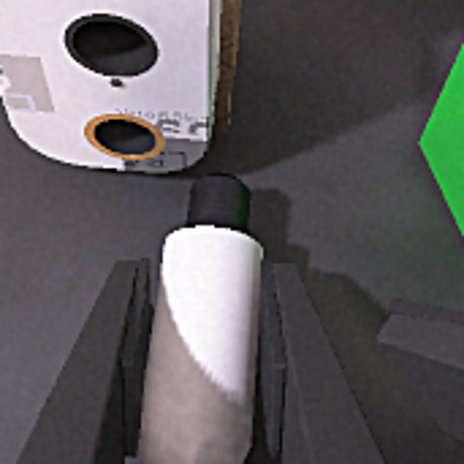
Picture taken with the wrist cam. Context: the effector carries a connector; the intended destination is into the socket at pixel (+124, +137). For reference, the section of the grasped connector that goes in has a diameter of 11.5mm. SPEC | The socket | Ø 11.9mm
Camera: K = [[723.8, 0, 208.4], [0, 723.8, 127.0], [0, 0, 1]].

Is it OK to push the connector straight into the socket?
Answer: Not yet. Shift the connector 19.5 mm left and 5.9 mm to the near side. Then guide it straight in.
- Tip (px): [221, 183]
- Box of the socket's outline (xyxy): [93, 119, 156, 155]
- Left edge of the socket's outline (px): [93, 132]
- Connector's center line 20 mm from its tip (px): [210, 281]
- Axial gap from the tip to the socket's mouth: 3.2 mm
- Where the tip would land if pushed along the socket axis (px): [223, 169]
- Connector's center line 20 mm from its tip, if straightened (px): [210, 281]
